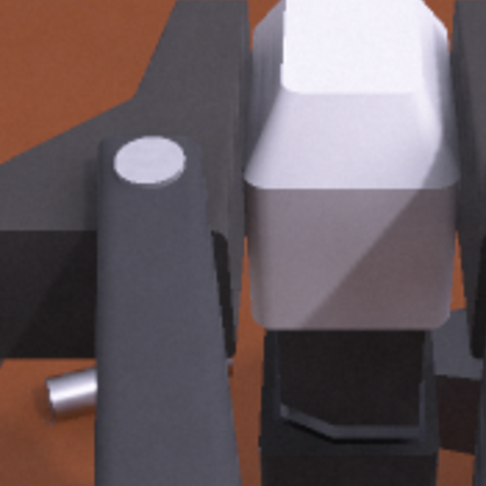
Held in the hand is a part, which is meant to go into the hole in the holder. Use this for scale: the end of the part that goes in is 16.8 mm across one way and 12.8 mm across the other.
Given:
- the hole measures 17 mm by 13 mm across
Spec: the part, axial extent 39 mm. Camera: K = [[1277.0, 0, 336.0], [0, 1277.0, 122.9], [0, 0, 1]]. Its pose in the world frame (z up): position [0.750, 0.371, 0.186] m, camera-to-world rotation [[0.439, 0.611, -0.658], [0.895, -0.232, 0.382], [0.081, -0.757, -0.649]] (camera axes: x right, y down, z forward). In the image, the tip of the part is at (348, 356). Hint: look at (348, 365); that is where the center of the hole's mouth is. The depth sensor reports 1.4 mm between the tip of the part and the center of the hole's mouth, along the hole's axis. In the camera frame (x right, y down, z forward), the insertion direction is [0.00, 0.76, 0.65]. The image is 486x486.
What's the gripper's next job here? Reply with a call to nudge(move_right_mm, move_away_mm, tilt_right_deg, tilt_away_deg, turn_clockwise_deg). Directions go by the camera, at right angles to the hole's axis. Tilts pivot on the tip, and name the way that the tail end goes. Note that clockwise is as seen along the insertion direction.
nudge(0.0, 0.0, 0, 0, 0)
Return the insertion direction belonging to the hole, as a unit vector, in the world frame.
[0.04, 0.07, -1.00]
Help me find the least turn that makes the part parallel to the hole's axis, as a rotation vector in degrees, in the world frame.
[0, 0, 0]
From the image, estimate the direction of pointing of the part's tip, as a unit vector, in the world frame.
[0.04, 0.07, -1.00]
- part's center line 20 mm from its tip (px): (350, 209)
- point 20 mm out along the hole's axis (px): (349, 220)
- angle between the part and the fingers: 90 degrees
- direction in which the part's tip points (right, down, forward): [0.00, 0.76, 0.65]
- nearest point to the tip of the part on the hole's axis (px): (348, 356)
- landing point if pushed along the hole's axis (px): (348, 365)
